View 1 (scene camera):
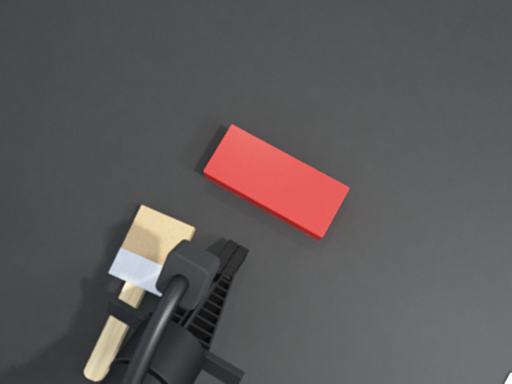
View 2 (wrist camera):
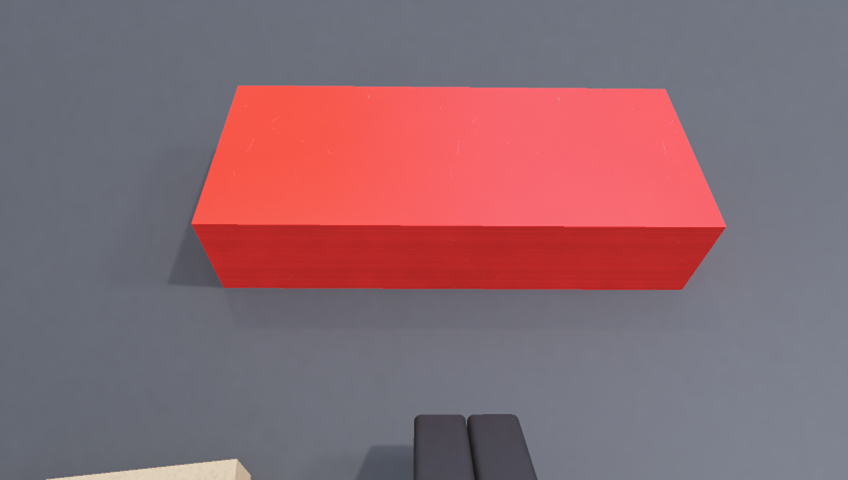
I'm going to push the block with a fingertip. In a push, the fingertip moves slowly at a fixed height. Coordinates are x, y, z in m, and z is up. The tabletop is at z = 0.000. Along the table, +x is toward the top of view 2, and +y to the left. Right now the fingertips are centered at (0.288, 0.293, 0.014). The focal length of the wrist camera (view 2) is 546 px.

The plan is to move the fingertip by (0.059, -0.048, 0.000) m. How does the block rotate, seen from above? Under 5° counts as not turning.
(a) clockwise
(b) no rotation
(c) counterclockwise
c
